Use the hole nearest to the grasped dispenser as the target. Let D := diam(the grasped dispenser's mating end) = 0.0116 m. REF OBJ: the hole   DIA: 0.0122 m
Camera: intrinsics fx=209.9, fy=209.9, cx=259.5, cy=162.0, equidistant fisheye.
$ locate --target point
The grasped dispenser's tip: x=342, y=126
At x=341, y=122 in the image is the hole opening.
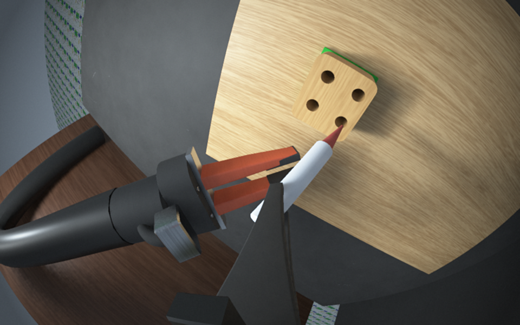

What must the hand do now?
Tilt the grasped dispenser's back end 19.2 deg to the right and 18.2 deg toward the viewer, pivoting on its leading end. Shift the grasped dispenser 1.8 mm to the left and 1.6 mm away from the viewer. Then slide it straight in.
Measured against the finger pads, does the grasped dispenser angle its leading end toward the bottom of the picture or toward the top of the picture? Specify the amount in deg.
19.0 deg up
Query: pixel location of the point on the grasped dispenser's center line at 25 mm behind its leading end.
x=328, y=143
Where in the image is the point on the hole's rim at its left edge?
x=334, y=120
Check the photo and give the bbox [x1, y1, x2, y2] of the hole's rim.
[334, 116, 347, 128]
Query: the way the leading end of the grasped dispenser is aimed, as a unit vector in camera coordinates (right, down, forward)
[0.66, -0.65, 0.38]
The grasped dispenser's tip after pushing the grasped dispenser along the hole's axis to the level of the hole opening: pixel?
x=343, y=121
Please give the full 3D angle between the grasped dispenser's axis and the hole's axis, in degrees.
26.2
